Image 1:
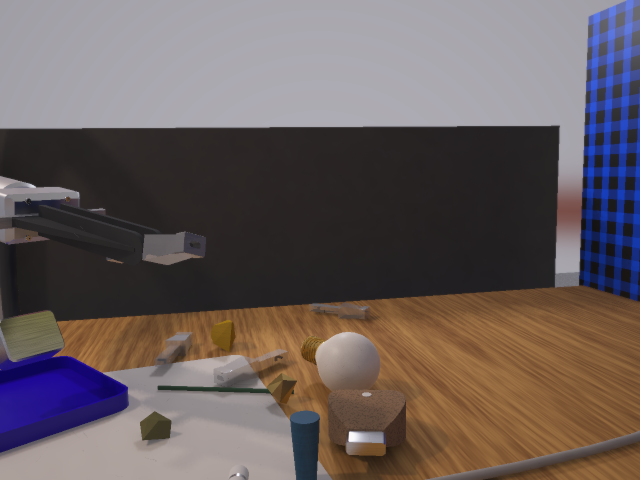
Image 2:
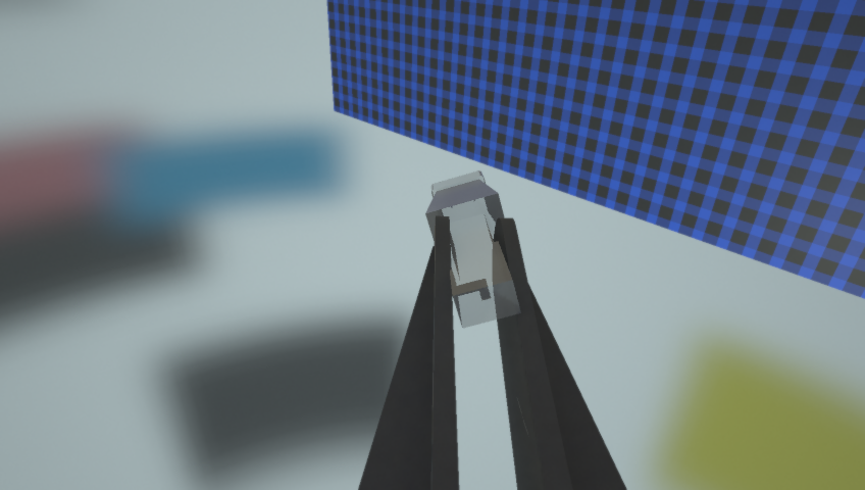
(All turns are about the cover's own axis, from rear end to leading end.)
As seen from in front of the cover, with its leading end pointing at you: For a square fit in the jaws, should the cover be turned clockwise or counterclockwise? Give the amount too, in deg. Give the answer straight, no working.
Counterclockwise, 18°
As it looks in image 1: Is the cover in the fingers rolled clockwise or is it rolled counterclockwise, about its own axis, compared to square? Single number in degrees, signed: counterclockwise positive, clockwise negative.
-18
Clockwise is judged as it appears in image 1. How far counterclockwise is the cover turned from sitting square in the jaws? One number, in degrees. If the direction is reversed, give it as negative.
-18
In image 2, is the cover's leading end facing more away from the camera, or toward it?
Away
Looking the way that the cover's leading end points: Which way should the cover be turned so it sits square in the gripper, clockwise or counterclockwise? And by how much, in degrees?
Clockwise, 18°
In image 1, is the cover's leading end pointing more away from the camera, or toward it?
Toward
